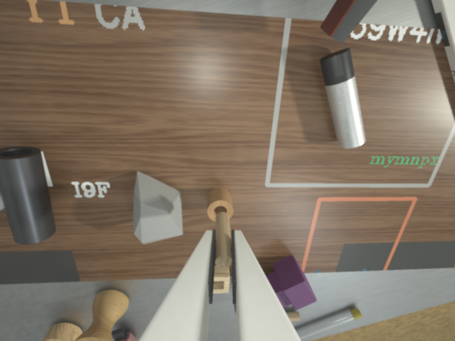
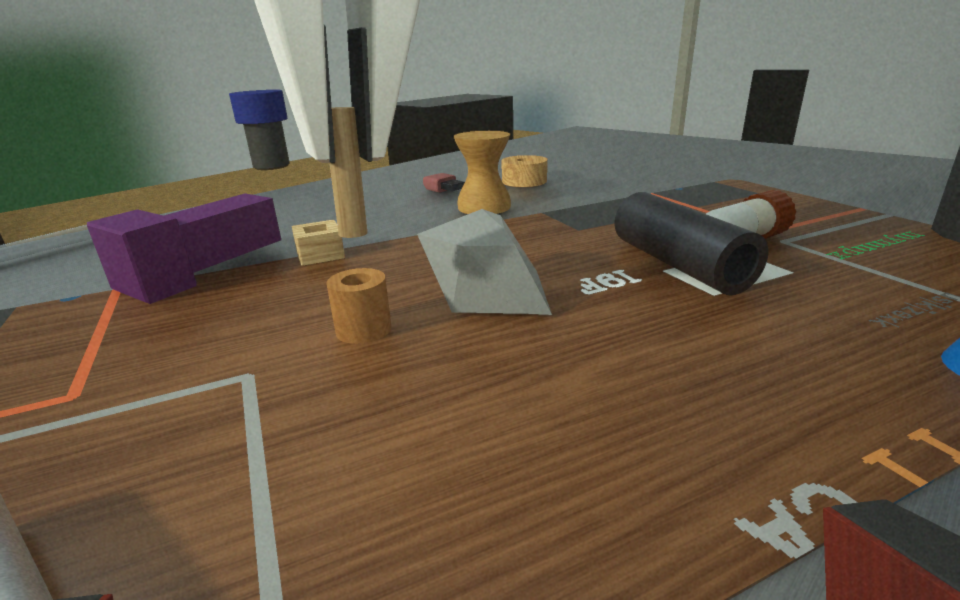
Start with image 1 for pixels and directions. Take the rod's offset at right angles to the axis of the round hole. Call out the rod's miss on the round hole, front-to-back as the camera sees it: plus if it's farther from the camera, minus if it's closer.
-7.9 mm
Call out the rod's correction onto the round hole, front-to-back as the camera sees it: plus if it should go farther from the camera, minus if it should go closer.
+7.9 mm
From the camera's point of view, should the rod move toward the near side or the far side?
Toward the far side.
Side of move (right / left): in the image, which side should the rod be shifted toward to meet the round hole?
Left
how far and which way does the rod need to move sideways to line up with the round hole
1.0 mm left
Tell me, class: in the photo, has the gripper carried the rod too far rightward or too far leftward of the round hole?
It has carried it too far rightward.
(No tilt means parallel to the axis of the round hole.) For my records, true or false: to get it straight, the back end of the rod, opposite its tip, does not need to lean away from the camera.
True
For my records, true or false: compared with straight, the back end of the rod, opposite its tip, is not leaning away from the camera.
False
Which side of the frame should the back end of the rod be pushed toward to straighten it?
Right
